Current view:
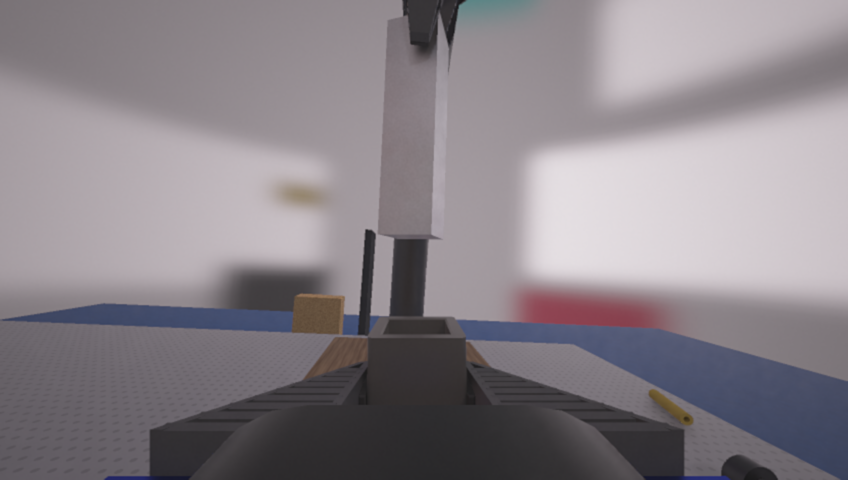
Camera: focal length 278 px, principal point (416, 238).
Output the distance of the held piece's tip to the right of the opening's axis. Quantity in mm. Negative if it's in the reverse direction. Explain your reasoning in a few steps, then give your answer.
Leading end at (412, 236), opening at (416, 325)
Gap along the axis ≈ 33.3 mm
Pushed straight in, it lands at (412, 323)
Its miss has a component of 4.5 px left
Scale that way ≈ 2.65 px/mm
Offset = 4.5 / 2.65 = 1.7 mm
Answer: -1.7
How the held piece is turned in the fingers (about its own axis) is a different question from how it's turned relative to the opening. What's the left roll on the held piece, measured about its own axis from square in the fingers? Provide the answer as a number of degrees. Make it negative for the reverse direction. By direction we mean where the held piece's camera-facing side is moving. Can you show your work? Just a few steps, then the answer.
Across its leading end, its midline runs from (388, 236) to (437, 237)
Square in the fingers, that would run from (386, 236) to (438, 237)
So it's rolled about 17° left
Answer: +17
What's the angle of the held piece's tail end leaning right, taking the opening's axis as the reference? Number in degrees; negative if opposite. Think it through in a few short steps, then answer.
Leading end at (412, 236)
50 mm back along its center line: (417, 113)
If it were straight, that would be at (412, 113)
The difference has a component of 4.4 px right
At about 2.48 px/mm, that's 4.4 / 2.48 = 1.8 mm
Its tail end leans asin(1.8 / 50) = 2° that way, so its leading end points left
Answer: +2
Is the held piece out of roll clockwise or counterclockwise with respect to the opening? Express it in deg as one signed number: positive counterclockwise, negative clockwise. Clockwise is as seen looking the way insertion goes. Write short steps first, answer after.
Across its leading end, its midline runs from (388, 236) to (437, 237)
Matched to the opening, that would run from (386, 236) to (438, 237)
So it's rolled about 17° clockwise
Answer: -17
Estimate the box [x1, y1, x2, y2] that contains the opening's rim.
[381, 318, 451, 334]
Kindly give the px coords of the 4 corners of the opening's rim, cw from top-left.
(388, 318), (444, 318), (451, 334), (381, 334)
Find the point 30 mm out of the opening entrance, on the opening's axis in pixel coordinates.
(416, 245)
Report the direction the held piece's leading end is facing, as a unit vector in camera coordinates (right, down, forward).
[-0.04, 1.00, -0.08]
